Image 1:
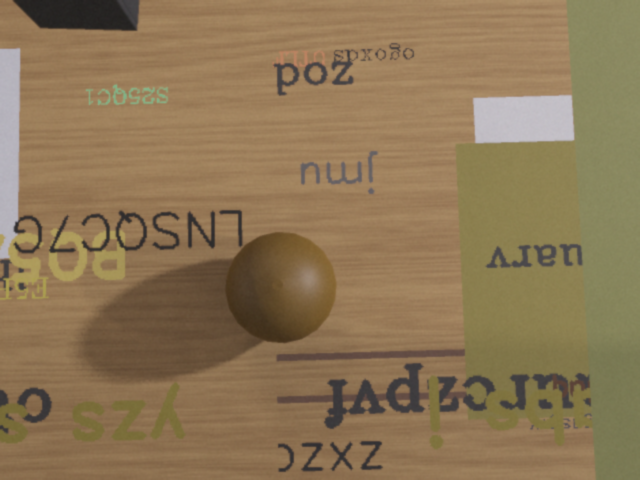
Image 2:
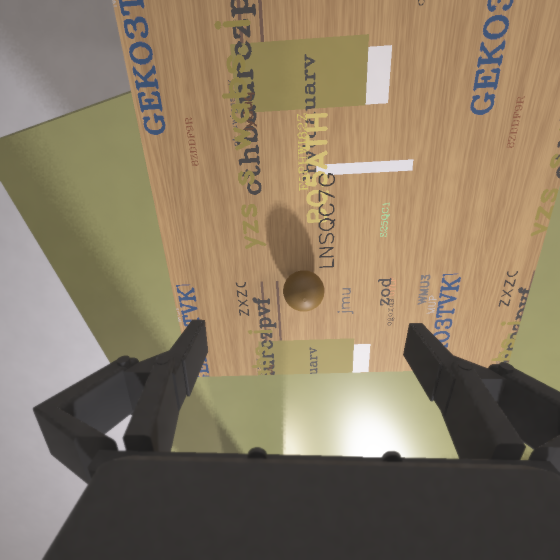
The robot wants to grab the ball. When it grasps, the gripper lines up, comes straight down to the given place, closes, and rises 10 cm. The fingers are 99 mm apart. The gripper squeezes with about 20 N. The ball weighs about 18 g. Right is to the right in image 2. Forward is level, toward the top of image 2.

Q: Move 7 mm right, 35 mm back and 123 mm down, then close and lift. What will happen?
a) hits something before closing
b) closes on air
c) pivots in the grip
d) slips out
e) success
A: e

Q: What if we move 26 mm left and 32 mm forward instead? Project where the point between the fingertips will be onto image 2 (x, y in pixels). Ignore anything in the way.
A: (251, 278)

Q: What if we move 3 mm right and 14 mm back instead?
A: (311, 360)

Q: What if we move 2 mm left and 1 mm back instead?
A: (300, 339)

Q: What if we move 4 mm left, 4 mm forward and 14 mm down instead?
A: (297, 317)

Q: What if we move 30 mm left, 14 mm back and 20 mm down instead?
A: (251, 337)

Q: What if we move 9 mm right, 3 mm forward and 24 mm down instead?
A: (318, 308)

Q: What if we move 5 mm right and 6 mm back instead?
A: (314, 348)

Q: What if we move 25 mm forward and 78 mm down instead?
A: (300, 245)
